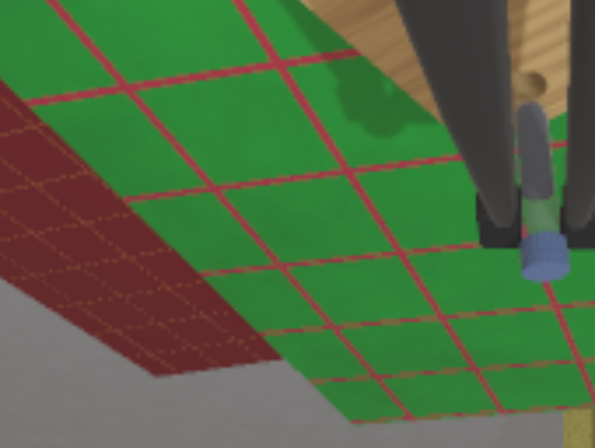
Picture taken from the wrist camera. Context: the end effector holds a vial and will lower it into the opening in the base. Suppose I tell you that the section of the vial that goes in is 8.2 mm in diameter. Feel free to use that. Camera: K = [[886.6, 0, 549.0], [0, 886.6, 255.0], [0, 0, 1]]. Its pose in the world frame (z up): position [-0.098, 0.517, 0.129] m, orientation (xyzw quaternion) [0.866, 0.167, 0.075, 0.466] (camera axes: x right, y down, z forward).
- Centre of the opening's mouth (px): (528, 85)
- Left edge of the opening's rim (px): (509, 84)
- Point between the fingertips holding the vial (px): (541, 233)
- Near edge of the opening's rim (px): (529, 71)
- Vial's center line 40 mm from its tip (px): (544, 261)
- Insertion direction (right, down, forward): [0.03, -0.83, 0.56]
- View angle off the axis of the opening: 45.5 degrees
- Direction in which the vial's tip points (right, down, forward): [-0.09, -0.90, 0.42]
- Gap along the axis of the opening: 1.5 mm
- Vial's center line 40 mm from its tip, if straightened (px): (521, 247)
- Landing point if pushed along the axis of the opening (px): (529, 98)
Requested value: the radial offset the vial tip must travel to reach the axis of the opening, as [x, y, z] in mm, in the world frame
[-1.6, 3.9, 0.0]
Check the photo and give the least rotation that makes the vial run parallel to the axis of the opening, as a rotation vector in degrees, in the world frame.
[-6, -10, 0]
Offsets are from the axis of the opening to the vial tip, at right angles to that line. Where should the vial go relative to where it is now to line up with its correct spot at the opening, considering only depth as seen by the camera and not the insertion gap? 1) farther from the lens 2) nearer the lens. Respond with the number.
2
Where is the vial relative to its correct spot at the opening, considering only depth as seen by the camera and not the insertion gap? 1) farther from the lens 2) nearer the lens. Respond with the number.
1
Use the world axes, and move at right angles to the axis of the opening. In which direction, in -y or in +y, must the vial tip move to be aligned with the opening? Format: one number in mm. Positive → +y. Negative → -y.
3.9
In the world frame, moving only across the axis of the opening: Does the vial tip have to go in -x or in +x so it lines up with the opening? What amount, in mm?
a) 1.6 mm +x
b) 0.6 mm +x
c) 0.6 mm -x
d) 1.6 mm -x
d
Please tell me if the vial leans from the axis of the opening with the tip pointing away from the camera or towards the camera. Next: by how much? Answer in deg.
Towards, 8.6 degrees
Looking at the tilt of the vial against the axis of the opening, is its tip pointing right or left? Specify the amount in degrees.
Left, 7.3 degrees
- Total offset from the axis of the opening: 4.2 mm
